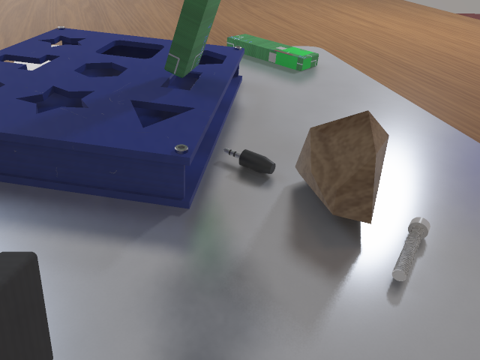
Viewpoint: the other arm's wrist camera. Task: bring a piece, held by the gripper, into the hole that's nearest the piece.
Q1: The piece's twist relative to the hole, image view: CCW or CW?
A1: CW
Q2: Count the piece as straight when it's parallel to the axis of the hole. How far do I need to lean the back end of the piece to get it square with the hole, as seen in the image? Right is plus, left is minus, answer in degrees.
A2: -16.8°
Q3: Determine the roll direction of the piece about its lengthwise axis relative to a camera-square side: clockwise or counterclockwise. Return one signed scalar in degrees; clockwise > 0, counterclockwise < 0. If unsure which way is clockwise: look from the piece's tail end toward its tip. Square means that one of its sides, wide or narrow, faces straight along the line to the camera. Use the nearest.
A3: 14.0
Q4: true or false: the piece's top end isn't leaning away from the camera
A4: true
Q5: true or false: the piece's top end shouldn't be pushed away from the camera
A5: false
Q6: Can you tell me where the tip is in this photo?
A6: (181, 68)
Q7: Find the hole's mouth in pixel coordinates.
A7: (182, 79)
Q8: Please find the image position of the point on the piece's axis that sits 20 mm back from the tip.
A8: (190, 40)
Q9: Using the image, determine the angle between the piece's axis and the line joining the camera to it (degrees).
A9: 68.5
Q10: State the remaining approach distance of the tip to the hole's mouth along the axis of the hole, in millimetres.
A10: 8.7 mm
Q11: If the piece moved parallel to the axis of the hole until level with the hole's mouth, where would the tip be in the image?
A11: (181, 80)
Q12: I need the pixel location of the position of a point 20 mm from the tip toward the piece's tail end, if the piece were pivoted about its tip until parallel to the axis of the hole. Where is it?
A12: (181, 37)
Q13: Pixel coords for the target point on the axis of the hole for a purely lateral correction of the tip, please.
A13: (182, 66)
